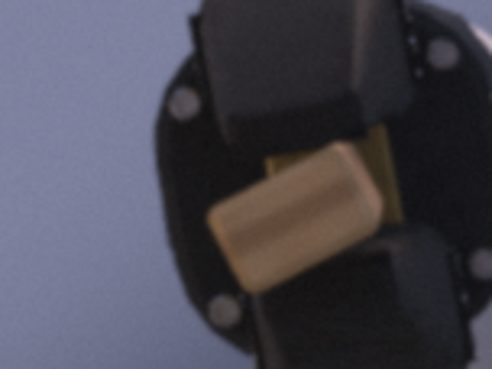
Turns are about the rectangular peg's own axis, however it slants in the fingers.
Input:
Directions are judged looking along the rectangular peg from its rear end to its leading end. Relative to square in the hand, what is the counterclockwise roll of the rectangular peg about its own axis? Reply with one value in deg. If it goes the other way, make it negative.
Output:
-17.0
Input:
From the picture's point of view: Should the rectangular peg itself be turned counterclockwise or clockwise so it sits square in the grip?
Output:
clockwise
